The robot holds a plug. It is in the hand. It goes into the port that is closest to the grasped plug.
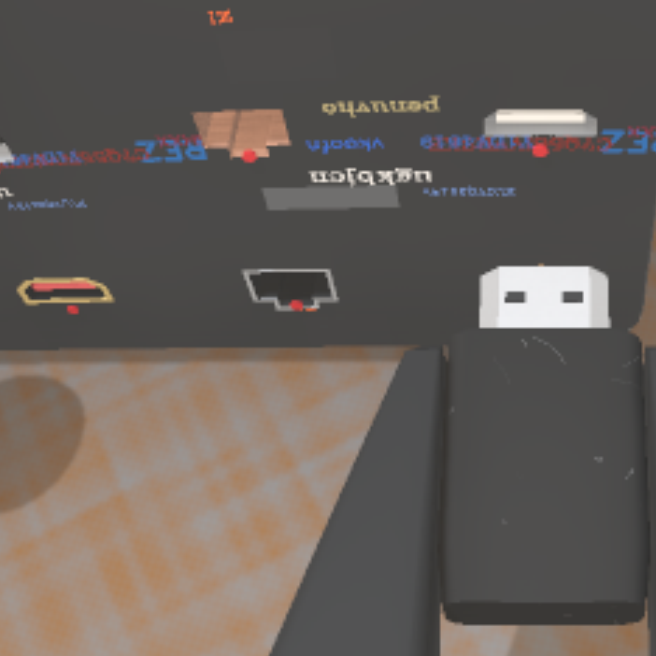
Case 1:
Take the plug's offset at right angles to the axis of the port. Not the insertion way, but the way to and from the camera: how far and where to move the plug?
3.5 mm farther from the camera

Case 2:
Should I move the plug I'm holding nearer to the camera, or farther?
I should move it farther.

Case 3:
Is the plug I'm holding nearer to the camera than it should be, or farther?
It's nearer than it should be.
